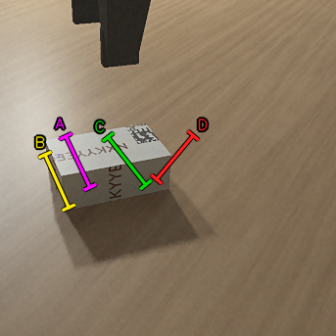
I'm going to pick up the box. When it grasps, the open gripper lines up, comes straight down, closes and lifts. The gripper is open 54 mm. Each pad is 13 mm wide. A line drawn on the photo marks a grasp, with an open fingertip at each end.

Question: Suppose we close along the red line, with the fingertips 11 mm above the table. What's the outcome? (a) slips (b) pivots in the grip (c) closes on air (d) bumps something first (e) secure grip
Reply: d
